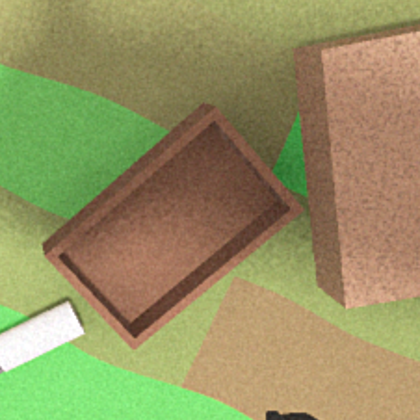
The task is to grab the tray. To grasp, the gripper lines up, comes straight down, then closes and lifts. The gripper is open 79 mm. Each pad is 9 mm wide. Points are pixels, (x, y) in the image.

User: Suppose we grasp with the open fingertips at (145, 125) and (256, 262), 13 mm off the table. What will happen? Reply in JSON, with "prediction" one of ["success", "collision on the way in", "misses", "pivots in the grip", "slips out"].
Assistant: {"prediction": "success"}
